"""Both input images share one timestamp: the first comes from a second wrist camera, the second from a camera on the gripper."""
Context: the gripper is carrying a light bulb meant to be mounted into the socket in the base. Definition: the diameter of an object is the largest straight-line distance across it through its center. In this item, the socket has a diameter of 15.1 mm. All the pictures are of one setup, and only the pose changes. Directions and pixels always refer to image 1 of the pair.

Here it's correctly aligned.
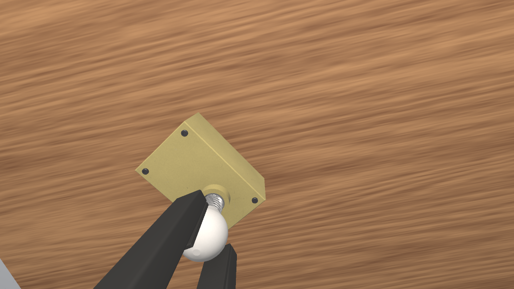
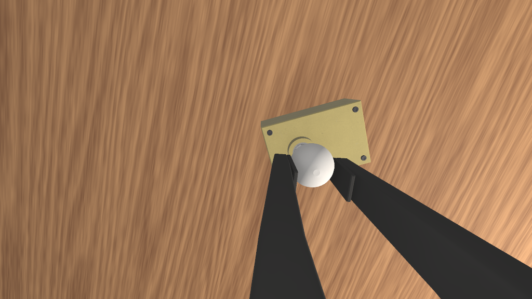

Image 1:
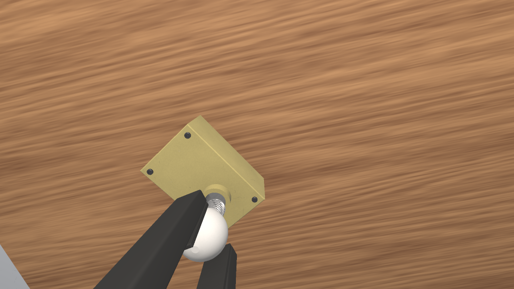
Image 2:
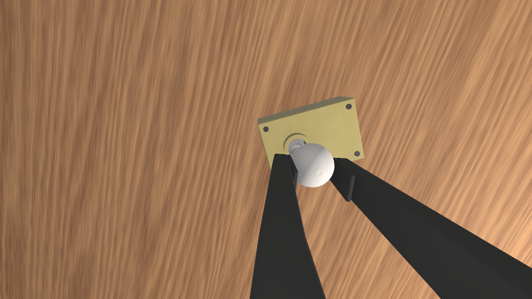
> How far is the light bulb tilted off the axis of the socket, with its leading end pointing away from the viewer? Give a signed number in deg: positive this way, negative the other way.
6

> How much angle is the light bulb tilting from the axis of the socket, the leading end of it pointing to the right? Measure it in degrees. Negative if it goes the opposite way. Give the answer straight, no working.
5
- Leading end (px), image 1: [215, 207]

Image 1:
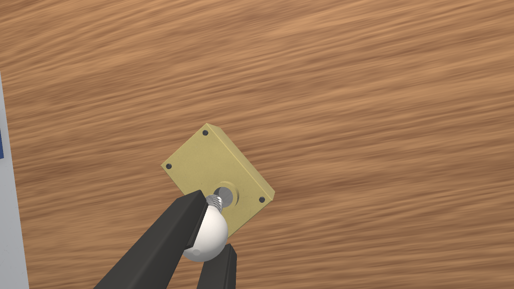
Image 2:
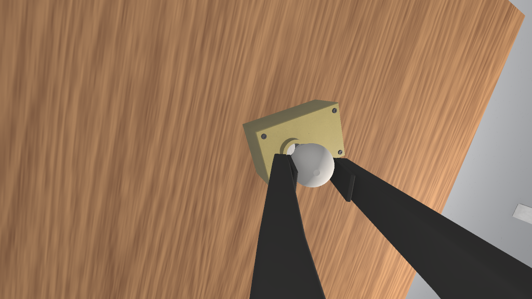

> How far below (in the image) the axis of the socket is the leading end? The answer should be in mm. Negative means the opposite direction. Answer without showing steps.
1.6

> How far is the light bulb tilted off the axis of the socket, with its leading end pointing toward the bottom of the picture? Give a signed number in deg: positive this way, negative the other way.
-19

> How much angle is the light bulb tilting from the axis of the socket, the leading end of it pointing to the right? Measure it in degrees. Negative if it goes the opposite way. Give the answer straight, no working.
-7
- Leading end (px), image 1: [213, 203]

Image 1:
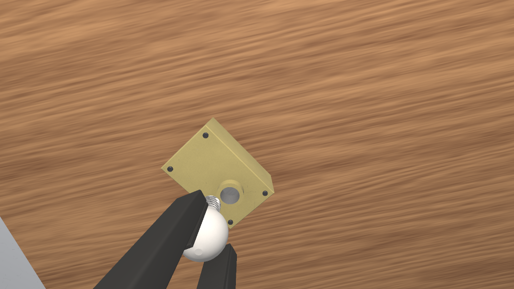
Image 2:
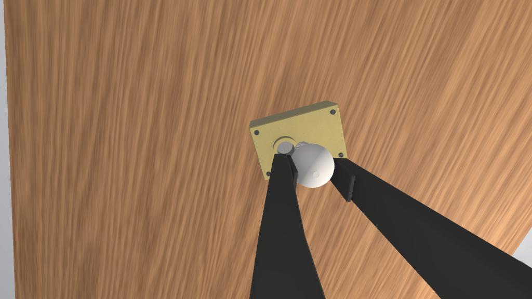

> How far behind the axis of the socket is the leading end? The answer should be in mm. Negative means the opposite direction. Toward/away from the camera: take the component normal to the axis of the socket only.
-3.4

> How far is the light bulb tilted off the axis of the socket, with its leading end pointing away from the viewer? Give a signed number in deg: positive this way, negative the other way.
1

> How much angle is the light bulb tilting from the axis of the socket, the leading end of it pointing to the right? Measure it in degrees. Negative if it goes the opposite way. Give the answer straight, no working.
-2
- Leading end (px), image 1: [210, 204]
